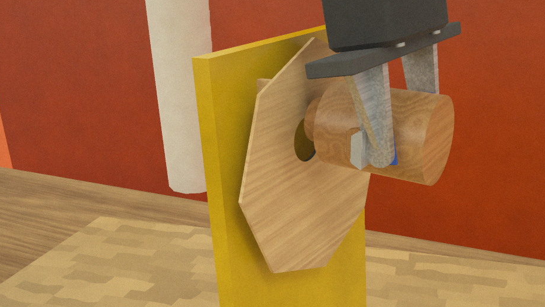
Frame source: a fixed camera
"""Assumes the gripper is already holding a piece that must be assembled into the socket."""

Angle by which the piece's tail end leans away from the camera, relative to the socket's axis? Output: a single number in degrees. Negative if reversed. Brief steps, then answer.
If it were straight, the piece would be seen about 57° from end-on
It's seen about 61° from end-on
Its tail end leans 61 - 57 = 4° away from the camera, so its leading end points towards the camera
Answer: +4

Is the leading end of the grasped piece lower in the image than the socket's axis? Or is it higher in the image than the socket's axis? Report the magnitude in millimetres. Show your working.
Leading end at (315, 119), socket at (307, 138)
Gap along the axis ≈ 2.2 mm
Pushed straight in, it lands at (311, 118)
Its miss has a component of 20.3 px up in the image
Scale that way ≈ 2.09 px/mm
Offset = 20.3 / 2.09 = 9.7 mm
Answer: 9.7 mm higher

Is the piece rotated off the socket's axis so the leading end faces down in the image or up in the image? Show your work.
Leading end at (315, 119)
50 mm back along its center line: (414, 136)
If it were straight, that would be at (412, 132)
The difference has a component of 3.5 px down in the image
At about 2.33 px/mm, that's 3.5 / 2.33 = 1.5 mm
Its tail end leans asin(1.5 / 50) = 2° that way, so its leading end points up in the image
Answer: up

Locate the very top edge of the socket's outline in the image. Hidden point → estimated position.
(311, 115)

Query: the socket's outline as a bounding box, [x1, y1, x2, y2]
[294, 115, 320, 161]

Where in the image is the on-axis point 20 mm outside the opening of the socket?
(343, 144)
